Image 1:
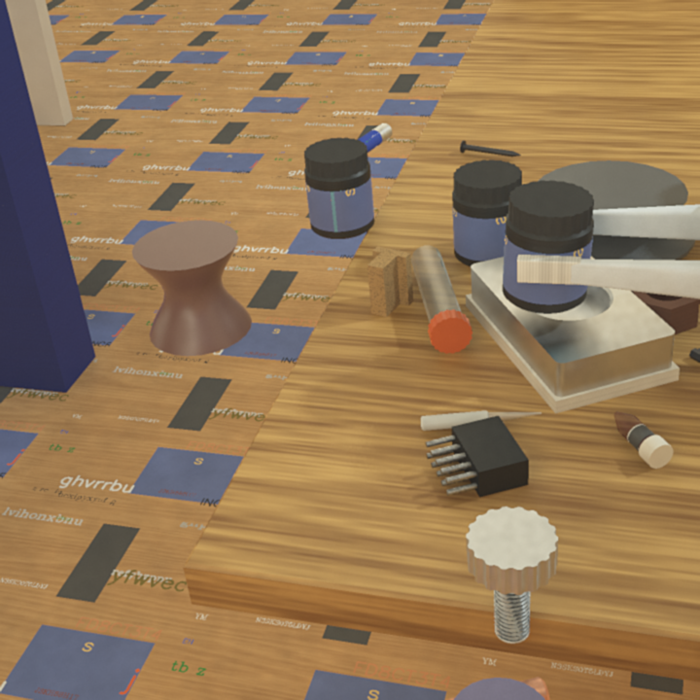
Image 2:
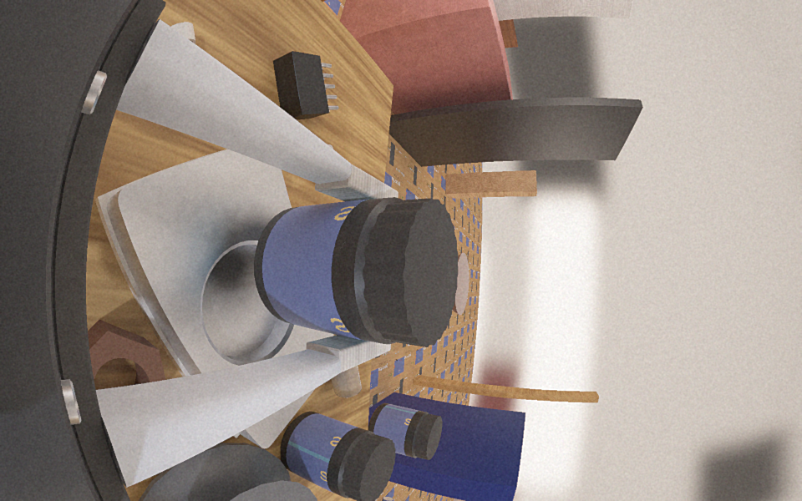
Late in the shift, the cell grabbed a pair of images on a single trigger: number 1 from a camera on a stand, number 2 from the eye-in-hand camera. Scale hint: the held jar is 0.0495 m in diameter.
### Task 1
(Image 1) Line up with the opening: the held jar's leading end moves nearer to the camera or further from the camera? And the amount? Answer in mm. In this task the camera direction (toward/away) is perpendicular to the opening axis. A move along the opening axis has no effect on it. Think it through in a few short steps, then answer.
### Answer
Image 1: leading end at [544, 293], opening at [567, 296]
Image 2: leading end at [298, 265], opening at [255, 304]
Let g be the gap along the axis, d the offset away from image 1's camera, and s the offset to the right in image 1
s ≈ -14.2 mm
In image 1 it looks 1.7 mm out along the axis: 0.86 g + 0.51 d + 0.01 s = 1.7
In image 2 it looks -20.1 mm across the axis (down is positive): 0.96 d + 0.27 s = -20.1
Solving: g = 12.2 mm, d = -16.9 mm
Answer: 16.9 mm further
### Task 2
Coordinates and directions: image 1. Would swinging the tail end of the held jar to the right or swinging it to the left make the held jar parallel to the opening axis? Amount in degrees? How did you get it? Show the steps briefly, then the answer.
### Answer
Leading end at [544, 293]
50 mm back along its center line: [549, 217]
If it were straight, that would be at [545, 217]
The difference has a component of 4.7 px to the right
At about 1.79 px/mm, that's 4.7 / 1.79 = 2.6 mm
Its tail end leans asin(2.6 / 50) = 3° that way, so its leading end points to the left
Answer: 3 degrees left
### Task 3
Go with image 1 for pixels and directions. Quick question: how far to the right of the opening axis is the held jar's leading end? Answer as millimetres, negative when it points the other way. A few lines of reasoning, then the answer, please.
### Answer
Leading end at [544, 293], opening at [567, 296]
Gap along the axis ≈ 12.1 mm
Pushed straight in, it lands at [543, 310]
Its miss has a component of 23.9 px to the left
Scale that way ≈ 1.69 px/mm
Offset = 23.9 / 1.69 = 14.1 mm
Answer: -14.1
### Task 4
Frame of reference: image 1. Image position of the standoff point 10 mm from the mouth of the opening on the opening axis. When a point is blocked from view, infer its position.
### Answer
[568, 282]
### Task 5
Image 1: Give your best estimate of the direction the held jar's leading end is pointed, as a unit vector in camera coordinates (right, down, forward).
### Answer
[0.03, 0.83, 0.56]
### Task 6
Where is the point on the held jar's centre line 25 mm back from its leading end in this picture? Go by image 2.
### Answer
[343, 268]
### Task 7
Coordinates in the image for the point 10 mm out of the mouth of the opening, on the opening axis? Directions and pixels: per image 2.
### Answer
[270, 307]
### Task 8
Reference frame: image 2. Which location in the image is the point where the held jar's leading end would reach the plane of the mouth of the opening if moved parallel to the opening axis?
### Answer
[279, 264]
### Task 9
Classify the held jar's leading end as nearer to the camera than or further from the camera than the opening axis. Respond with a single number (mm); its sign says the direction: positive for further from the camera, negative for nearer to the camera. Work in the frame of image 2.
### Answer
11.4
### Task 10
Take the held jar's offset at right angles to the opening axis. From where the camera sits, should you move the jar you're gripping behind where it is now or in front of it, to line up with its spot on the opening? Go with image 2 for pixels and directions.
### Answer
In front
